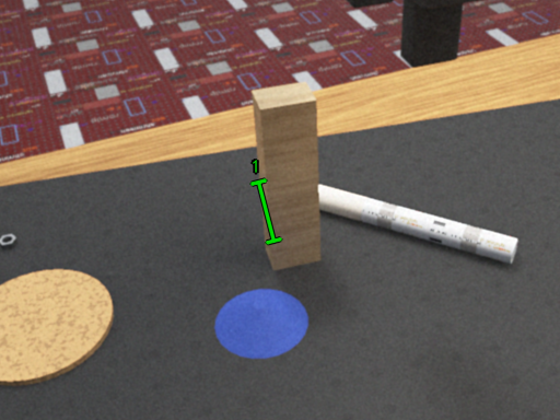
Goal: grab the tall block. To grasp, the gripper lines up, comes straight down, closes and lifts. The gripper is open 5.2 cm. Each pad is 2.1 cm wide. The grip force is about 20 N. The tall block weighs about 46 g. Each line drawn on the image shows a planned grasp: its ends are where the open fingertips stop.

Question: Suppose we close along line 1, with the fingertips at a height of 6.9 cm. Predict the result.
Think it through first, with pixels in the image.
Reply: Open fingertips: (258, 182) and (273, 240)
Way in: a finger hits the tall block at (269, 107).
Answer: A finger hits the tall block on the way in.
